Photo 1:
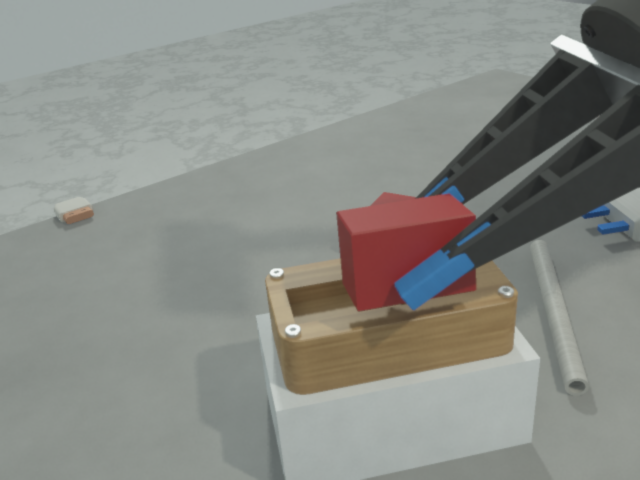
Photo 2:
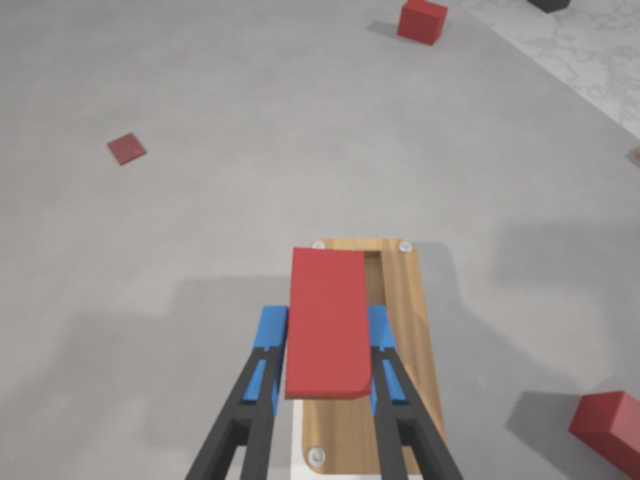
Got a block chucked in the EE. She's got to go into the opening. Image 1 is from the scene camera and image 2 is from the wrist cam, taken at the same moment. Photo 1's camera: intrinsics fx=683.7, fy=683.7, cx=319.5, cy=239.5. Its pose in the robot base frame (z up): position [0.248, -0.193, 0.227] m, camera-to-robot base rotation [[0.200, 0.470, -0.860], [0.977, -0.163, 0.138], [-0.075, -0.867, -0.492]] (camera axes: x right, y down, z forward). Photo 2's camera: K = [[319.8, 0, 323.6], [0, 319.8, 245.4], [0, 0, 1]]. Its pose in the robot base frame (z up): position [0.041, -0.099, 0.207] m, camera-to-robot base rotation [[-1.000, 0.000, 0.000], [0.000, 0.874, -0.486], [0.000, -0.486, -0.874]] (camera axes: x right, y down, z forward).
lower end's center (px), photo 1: [407, 287]
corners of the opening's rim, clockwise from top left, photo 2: [328, 250], [381, 250], [390, 348], [329, 348]
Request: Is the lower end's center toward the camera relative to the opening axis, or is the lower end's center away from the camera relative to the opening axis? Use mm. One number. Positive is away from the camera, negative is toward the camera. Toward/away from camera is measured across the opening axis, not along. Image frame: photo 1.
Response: -11.2
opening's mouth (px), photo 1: [346, 296]
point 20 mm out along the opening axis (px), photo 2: [362, 277]
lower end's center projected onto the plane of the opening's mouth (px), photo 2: [319, 342]
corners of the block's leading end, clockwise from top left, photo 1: [344, 284], [451, 266], [473, 291], [358, 311]
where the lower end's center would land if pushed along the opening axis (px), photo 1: [407, 310]
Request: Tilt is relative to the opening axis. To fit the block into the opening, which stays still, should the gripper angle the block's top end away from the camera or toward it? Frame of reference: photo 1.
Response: Angle the top end 7 degrees toward the camera.
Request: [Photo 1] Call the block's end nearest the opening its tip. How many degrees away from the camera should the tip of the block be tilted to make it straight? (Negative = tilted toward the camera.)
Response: 7°
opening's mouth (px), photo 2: [357, 295]
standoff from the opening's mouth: 10.5 mm
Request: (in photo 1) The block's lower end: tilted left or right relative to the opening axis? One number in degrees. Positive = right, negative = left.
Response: +1
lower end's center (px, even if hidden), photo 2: [319, 336]
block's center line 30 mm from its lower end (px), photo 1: [403, 213]
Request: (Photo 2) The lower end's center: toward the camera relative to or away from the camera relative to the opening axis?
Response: toward
